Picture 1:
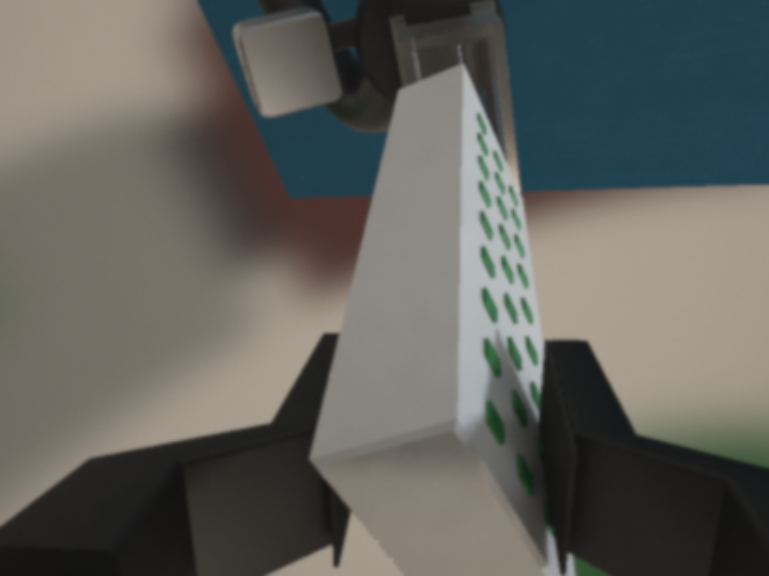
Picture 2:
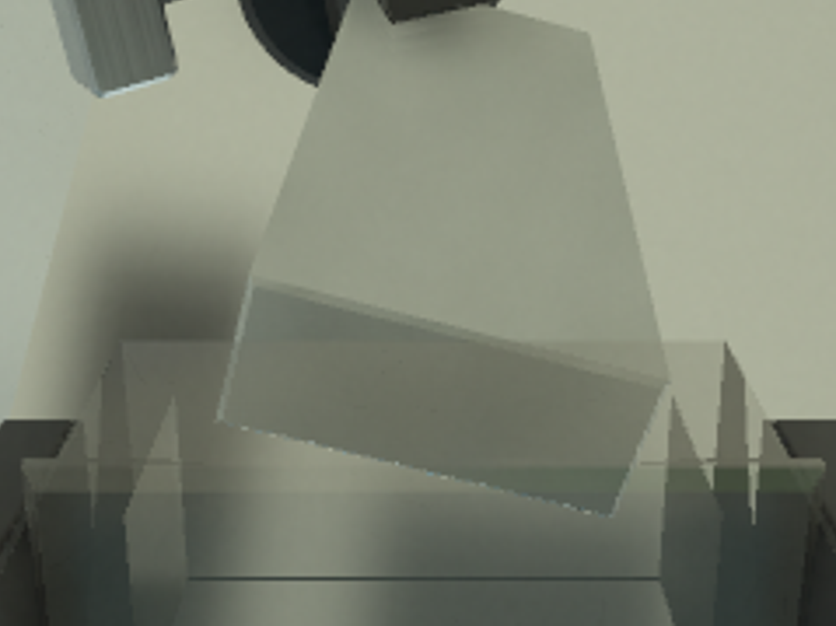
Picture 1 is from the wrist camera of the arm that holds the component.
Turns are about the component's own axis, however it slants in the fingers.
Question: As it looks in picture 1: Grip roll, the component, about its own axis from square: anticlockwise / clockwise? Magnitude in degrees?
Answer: 24° anticlockwise
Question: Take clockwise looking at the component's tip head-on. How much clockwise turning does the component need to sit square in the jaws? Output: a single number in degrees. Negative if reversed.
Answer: -24
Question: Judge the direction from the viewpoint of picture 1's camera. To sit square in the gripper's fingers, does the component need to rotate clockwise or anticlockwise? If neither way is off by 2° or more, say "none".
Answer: Clockwise
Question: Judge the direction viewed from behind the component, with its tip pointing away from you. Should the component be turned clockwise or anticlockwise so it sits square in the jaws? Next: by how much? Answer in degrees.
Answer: 24° clockwise
